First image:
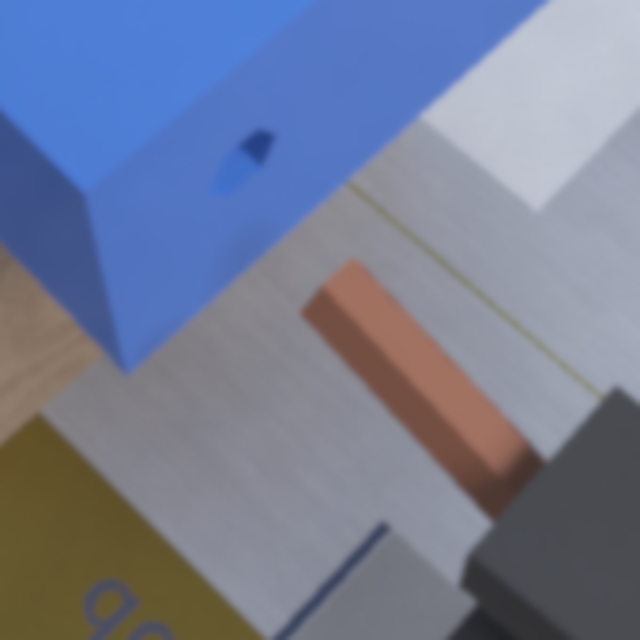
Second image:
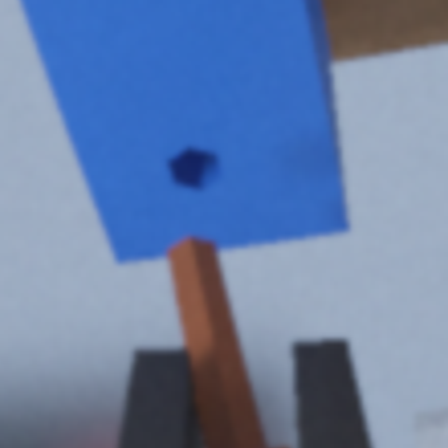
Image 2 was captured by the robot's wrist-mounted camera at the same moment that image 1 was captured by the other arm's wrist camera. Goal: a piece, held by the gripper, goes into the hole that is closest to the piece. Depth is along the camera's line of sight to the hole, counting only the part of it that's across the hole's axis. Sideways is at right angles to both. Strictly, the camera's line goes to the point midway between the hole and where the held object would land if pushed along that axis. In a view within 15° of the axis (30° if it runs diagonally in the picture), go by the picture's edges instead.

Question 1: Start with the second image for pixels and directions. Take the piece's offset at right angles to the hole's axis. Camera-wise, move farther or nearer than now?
Nearer
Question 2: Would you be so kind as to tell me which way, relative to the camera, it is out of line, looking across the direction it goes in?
Away from the camera
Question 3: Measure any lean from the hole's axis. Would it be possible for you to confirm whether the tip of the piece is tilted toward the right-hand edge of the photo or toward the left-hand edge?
It is tilted toward the left-hand edge.
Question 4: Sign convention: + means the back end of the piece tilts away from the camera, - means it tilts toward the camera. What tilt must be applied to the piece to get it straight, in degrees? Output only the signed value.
+2.9
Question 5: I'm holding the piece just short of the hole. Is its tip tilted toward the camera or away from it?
Away from the camera.
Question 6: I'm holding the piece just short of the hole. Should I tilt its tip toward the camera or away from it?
Toward the camera.
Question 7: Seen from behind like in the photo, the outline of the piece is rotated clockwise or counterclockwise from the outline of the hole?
clockwise
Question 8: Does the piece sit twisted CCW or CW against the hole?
It sits twisted 7.8° CW.
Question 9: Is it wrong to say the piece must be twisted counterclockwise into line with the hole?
No
